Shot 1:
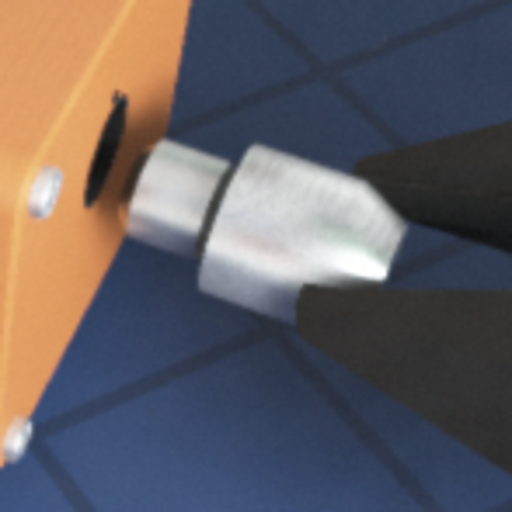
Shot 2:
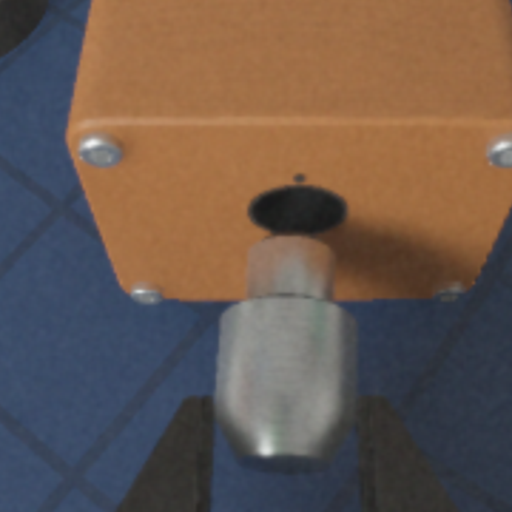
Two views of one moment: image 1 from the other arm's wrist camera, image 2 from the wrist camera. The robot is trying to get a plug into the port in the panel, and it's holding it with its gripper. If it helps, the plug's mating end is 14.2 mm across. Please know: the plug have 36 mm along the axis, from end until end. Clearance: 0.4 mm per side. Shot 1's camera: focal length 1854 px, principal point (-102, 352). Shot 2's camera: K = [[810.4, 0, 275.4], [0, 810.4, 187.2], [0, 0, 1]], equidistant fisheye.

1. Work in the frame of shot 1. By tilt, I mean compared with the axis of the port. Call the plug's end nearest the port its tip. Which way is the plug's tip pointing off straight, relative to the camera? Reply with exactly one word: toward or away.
away
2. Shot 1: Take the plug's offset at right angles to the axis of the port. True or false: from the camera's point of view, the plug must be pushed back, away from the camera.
False
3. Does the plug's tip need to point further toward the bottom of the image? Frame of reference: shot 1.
Yes
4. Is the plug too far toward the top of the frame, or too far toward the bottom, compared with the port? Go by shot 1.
Too far toward the bottom
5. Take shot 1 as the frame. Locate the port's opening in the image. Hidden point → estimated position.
(105, 151)
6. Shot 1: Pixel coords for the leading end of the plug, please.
(132, 182)
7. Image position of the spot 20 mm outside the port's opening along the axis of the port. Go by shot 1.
(246, 197)
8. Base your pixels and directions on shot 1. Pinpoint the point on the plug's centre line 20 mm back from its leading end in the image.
(271, 232)
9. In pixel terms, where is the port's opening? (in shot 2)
(298, 211)
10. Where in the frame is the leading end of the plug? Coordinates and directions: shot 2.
(291, 245)
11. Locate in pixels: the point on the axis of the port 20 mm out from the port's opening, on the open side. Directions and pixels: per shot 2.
(299, 325)
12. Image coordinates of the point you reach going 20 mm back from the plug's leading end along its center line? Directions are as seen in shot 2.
(287, 361)
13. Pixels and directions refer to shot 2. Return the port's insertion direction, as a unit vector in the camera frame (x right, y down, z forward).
[0.00, -0.85, 0.53]
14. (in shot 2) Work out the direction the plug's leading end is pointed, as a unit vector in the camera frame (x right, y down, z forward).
[0.04, -0.84, 0.53]
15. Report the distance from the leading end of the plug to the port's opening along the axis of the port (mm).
5 mm
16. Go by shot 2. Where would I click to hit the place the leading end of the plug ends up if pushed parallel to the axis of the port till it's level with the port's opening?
(291, 221)
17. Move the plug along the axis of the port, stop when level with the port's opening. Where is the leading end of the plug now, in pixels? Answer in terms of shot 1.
(100, 172)
